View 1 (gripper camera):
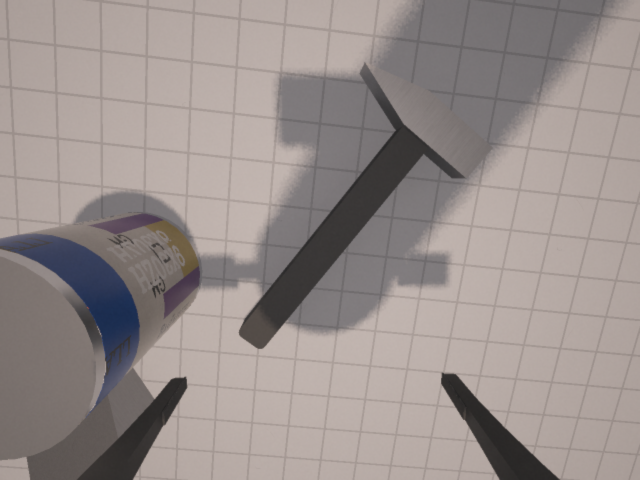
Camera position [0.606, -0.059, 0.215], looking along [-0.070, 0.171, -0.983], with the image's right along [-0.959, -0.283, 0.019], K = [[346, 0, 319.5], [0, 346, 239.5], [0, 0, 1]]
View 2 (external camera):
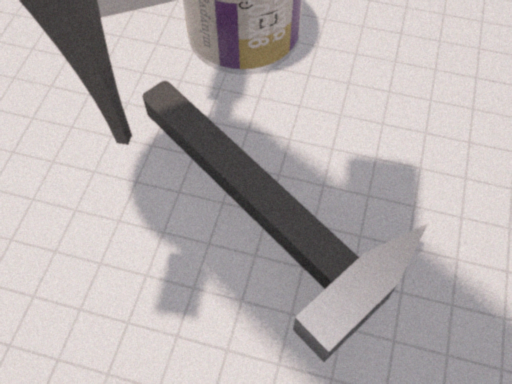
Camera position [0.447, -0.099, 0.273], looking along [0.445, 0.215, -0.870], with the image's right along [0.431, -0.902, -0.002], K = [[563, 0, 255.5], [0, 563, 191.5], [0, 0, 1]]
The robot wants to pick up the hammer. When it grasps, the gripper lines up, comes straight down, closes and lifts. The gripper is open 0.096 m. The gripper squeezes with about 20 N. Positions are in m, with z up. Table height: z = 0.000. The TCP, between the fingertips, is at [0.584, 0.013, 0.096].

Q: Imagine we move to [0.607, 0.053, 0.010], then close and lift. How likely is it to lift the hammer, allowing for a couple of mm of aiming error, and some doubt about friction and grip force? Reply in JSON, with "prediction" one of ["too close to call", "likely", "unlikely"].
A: {"prediction": "unlikely"}

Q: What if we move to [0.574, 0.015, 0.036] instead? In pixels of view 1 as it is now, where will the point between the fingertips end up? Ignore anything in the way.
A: [331, 324]

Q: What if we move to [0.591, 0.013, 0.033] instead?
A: [302, 311]

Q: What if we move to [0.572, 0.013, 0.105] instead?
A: [348, 402]
